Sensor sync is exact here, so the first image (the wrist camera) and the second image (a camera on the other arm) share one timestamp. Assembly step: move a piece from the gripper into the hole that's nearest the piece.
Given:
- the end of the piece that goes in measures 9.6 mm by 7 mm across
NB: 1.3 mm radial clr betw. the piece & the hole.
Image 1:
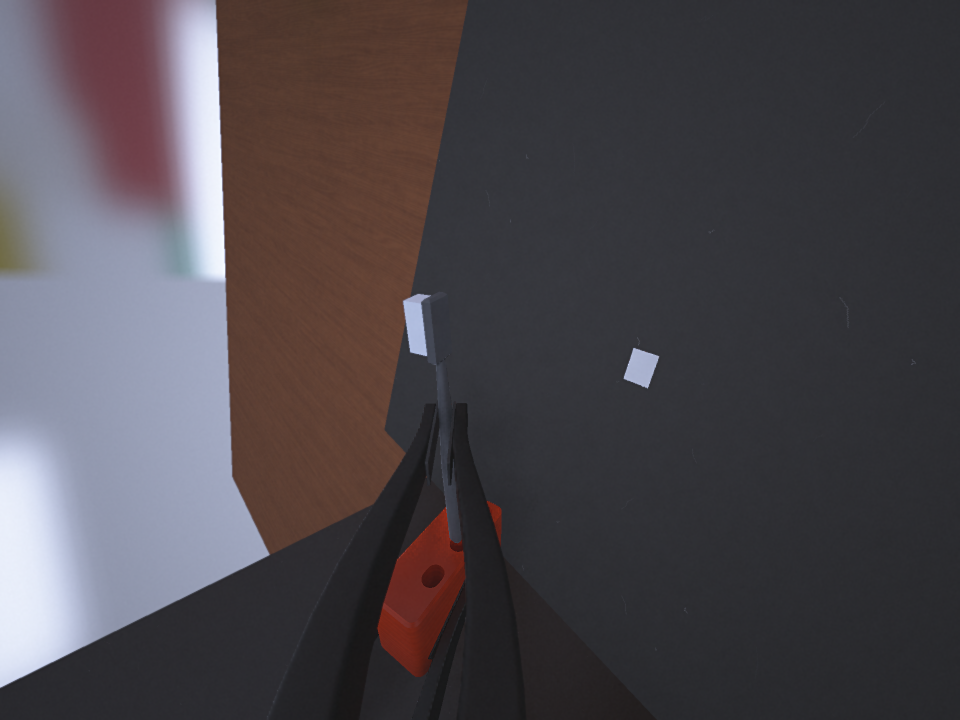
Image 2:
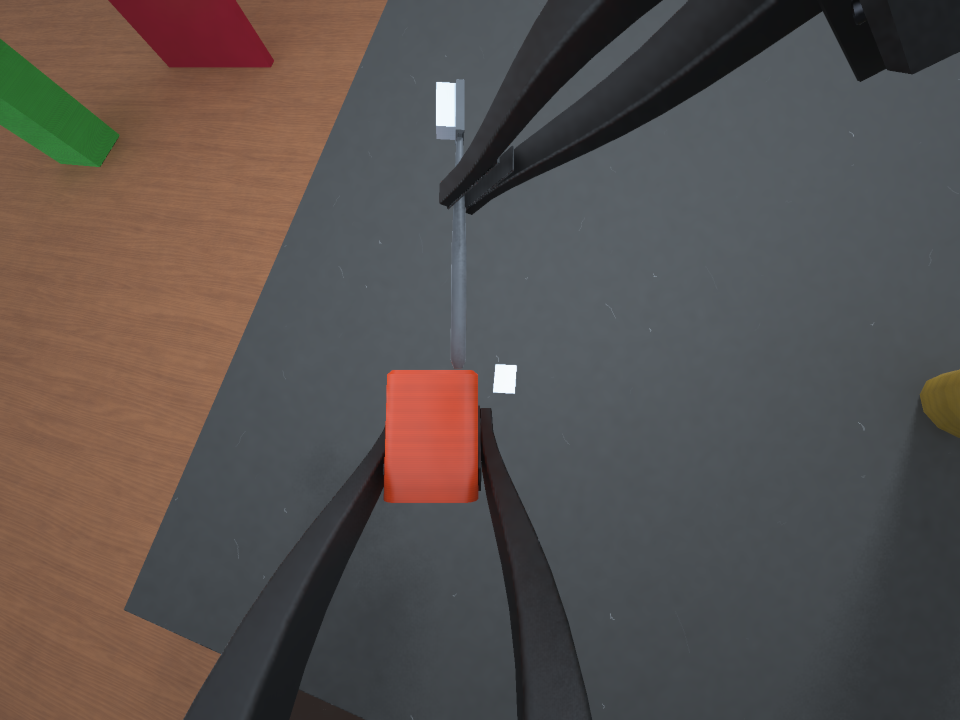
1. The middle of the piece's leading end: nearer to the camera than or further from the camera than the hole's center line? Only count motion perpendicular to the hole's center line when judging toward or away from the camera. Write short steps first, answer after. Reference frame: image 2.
Image 2: leading end at (458,368), hole at (458,378)
Image 1: leading end at (457,538), hole at (460,541)
Let g be the gap along the axis, d the offset away from image 2's camera, and s the offset to the right in image 2
s ≈ -0.1 mm
In image 2 it looks 4.6 mm out along the axis: 1.0 g - 0.06 d = 4.6
In image 1 it looks 1.7 mm out along the axis: 0.62 g + 0.64 d - 0.46 s = 1.7
Solving: g = 4.5 mm, d = -1.8 mm
=> Nearer
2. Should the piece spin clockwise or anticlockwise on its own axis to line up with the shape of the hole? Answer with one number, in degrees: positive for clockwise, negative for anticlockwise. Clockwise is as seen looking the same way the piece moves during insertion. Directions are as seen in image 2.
4
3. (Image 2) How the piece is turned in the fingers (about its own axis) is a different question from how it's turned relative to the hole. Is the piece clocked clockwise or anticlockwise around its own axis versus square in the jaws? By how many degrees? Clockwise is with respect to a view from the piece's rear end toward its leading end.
Clockwise, 29°
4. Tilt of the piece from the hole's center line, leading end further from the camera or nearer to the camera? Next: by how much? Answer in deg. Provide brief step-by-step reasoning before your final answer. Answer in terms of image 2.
Leading end at (458,368)
50 mm back along its center line: (458,259)
If it were straight, that would be at (458,261)
The difference has a component of 2.1 px nearer to the camera
At about 0.84 px/mm, that's 2.1 / 0.84 = 2.5 mm
Its rear end leans asin(2.5 / 50) = 3° that way, so its leading end points further from the camera
=> Further, 3°
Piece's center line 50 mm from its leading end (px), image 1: (451,468)
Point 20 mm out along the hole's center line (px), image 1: (458,515)
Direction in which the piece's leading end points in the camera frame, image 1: [0.04, 0.88, 0.46]
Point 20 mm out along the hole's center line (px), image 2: (458,335)
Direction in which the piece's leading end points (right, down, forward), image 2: [0.00, 1.00, -0.06]
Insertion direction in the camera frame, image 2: [0.00, 0.99, -0.11]
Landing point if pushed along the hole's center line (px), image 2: (458,378)
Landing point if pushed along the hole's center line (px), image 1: (458,544)
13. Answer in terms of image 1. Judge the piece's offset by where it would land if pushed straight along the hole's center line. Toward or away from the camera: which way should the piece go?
Away from the camera
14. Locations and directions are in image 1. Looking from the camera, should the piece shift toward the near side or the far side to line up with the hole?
Far side
